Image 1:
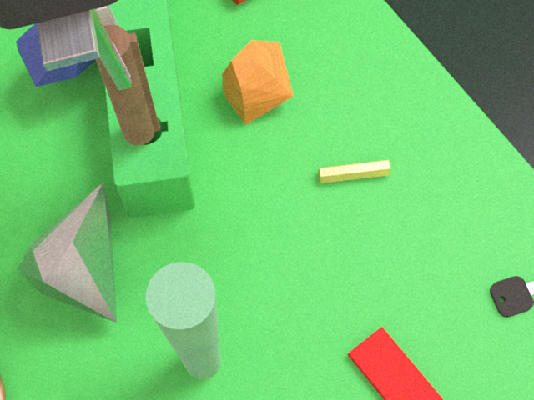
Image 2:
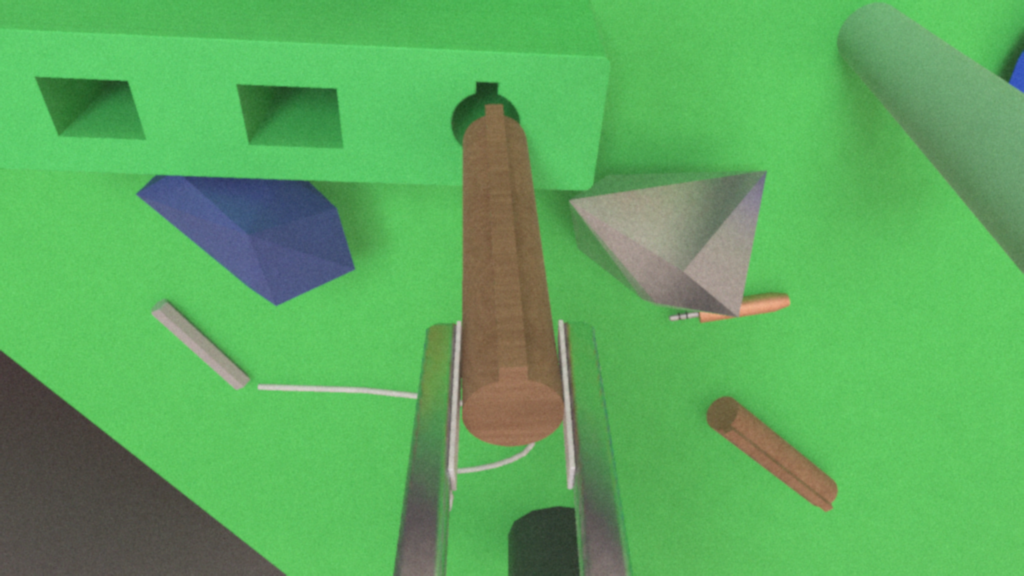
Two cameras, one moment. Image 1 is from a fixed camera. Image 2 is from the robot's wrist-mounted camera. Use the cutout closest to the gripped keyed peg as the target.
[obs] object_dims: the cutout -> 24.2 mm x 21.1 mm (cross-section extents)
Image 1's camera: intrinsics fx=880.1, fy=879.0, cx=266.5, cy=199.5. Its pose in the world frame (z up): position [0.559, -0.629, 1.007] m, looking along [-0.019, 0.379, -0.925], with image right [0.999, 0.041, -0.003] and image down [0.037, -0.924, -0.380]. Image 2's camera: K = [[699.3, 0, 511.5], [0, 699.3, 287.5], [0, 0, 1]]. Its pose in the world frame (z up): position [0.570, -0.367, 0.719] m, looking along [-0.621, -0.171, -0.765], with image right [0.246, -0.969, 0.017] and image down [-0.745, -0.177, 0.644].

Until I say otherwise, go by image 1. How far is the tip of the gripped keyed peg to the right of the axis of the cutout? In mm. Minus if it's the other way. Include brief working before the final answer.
Tip at (138, 130), cutout at (145, 128)
Gap along the axis ≈ 4.5 mm
Pushed straight in, it lands at (139, 134)
Its miss has a component of 6.9 px to the left
Scale that way ≈ 1.64 px/mm
Offset = 6.9 / 1.64 = 4.2 mm
So: -4.2

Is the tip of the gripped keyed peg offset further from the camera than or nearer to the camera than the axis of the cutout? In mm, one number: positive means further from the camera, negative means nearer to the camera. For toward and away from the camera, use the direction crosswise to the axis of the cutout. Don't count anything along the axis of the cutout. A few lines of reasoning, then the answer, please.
Image 1: tip at (138, 130), cutout at (145, 128)
Image 2: tip at (494, 144), cutout at (485, 125)
Let g be the gap along the axis, d the offset away from image 1's camera, and s the offset to the right in image 1
s ≈ -4.2 mm
In image 1 it looks 0.0 mm out along the axis: 0.47 g + 0.88 d + 0.01 s = 0.0
In image 2 it looks 2.9 mm across the axis (right is positive): -0.99 d - 0.15 s = 2.9
Solving: g = 4.4 mm, d = -2.3 mm
So: -2.3

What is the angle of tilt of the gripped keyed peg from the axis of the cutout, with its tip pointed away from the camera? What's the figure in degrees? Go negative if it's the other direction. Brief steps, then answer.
Tip at (138, 130)
50 mm back along its center line: (126, 92)
If it were straight, that would be at (126, 90)
The difference has a component of 2.7 px nearer to the camera
At about 1.57 px/mm, that's 2.7 / 1.57 = 1.7 mm
Its back end leans asin(1.7 / 50) = 2° that way, so its tip points further from the camera
So: 2

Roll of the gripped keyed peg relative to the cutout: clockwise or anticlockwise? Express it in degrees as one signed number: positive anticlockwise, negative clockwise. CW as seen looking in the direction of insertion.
4
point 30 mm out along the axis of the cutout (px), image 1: (138, 105)
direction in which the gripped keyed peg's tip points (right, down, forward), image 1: [0.00, 0.35, 0.94]
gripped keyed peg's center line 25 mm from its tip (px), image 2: (498, 188)
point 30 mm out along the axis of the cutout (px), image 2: (484, 176)
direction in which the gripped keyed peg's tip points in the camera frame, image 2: [-0.05, -0.64, 0.76]
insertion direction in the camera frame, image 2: [-0.02, -0.64, 0.77]
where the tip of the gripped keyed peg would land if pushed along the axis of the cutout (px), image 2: (494, 137)

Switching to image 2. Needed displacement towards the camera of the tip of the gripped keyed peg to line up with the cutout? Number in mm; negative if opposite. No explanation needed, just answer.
3.9

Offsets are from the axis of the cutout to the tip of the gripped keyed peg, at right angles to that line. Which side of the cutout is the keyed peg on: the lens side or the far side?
the far side
